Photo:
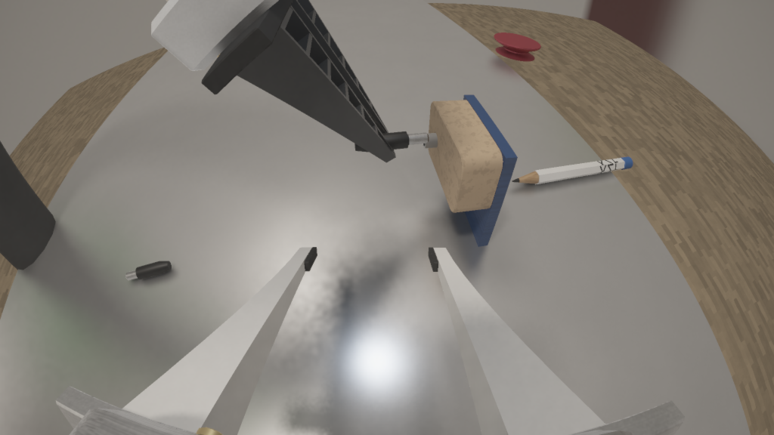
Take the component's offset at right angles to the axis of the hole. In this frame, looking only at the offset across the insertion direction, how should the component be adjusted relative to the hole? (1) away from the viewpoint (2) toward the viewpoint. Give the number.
1
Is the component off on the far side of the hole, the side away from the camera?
No
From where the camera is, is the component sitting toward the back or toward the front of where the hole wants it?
front
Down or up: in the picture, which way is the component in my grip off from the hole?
up
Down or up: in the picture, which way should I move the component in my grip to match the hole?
down
